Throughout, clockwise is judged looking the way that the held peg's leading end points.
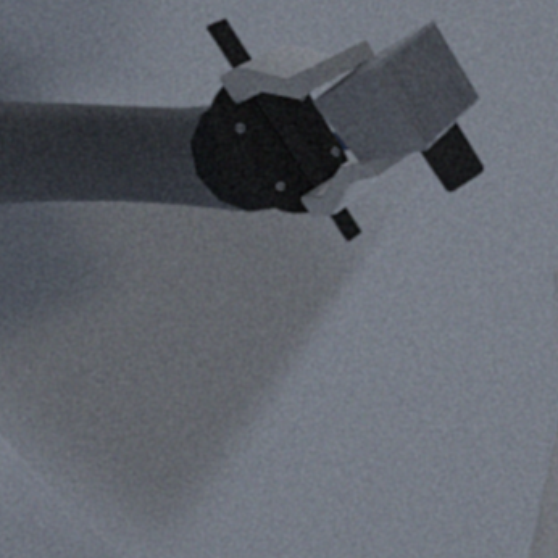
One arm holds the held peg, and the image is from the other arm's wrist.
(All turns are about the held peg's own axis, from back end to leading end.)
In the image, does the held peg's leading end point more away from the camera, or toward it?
Toward
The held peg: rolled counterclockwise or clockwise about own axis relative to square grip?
Clockwise
